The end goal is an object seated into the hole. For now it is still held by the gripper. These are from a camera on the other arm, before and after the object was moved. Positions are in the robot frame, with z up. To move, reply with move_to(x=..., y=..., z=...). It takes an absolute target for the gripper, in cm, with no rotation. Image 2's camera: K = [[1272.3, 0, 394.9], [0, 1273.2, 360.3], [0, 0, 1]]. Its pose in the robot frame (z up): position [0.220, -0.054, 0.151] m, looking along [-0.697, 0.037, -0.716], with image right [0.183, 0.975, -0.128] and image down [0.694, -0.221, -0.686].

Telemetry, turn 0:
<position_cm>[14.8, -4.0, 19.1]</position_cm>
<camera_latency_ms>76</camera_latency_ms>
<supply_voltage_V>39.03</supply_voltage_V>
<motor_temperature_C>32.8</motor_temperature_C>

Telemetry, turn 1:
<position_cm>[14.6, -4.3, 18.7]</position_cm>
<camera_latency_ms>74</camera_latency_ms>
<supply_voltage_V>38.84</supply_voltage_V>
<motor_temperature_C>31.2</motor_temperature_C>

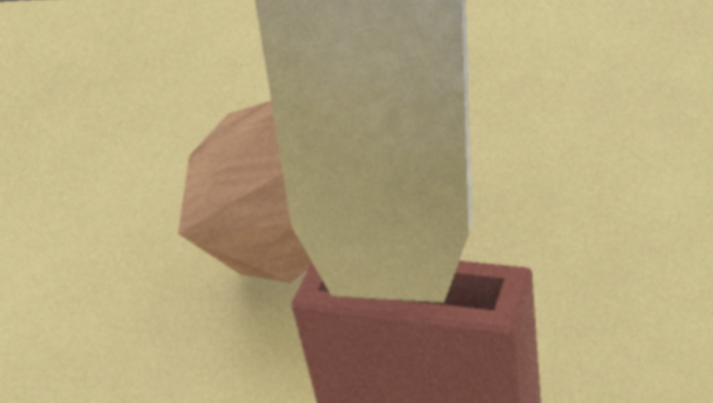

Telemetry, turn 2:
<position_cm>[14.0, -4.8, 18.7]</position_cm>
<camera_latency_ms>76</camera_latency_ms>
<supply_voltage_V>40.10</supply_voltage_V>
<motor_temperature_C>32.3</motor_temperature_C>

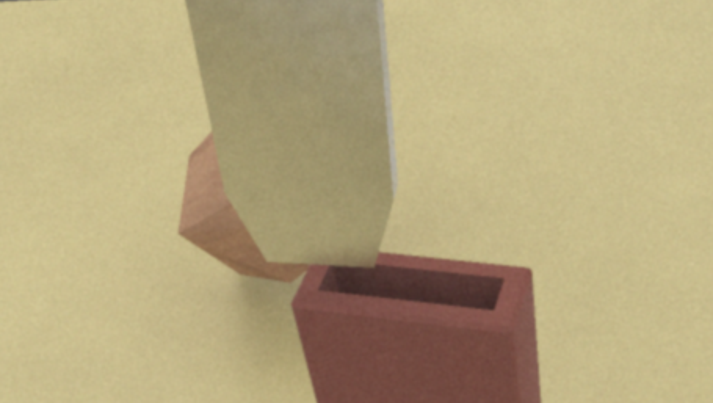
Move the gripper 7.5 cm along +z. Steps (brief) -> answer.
Now at [14.0, -4.8, 18.7]
Move by [0.0, 0.0, 7.5]
x: 14.0 + 0.0 = 14.0
y: -4.8 + 0.0 = -4.8
z: 18.7 + 7.5 = 26.2
Answer: move_to(x=14.0, y=-4.8, z=26.2)

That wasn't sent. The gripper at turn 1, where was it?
[14.6, -4.3, 18.7]
